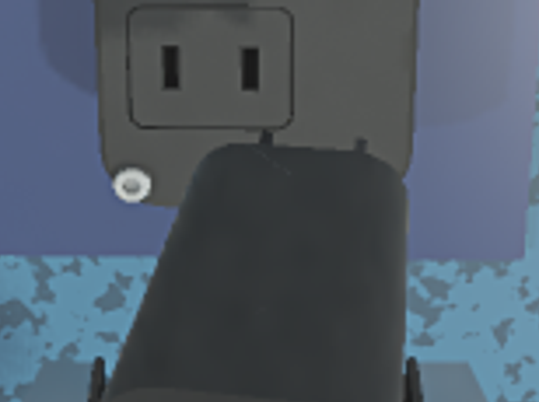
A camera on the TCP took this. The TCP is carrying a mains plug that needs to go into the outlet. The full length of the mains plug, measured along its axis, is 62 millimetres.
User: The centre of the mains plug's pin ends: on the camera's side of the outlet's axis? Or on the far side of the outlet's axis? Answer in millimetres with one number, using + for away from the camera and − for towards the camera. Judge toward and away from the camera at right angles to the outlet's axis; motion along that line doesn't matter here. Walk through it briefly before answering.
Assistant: Tip at [314, 155], outlet at [210, 68]
Gap along the axis ≈ 26.3 mm
Pushed straight in, it lands at [307, 73]
Its miss has a component of 2.0 px away from the camera
Scale that way ≈ 5.8 px/mm
Offset = 2.0 / 5.8 = 0.3 mm
Answer: 0.3
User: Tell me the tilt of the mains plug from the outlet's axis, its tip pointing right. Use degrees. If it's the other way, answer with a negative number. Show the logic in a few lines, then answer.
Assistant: Tip at [314, 155]
30 mm back along its center line: [286, 289]
If it were straight, that would be at [324, 290]
The difference has a component of 37.7 px left
At about 9.16 px/mm, that's 37.7 / 9.16 = 4.1 mm
Its back end leans asin(4.1 / 30) = 8° that way, so its tip points right
Answer: 8
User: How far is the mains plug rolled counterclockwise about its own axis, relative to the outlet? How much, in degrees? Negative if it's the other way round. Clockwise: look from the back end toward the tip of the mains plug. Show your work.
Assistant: Across its tip, its midline runs from [262, 151] to [366, 159]
Matched to the outlet, that would run from [262, 151] to [366, 159]
So it's rolled about 0°
Answer: 0
